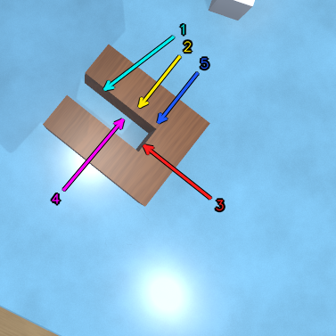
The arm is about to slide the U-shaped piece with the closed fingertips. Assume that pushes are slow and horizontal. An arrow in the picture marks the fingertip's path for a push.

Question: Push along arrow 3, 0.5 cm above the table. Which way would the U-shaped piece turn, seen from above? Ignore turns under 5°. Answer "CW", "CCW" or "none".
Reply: none
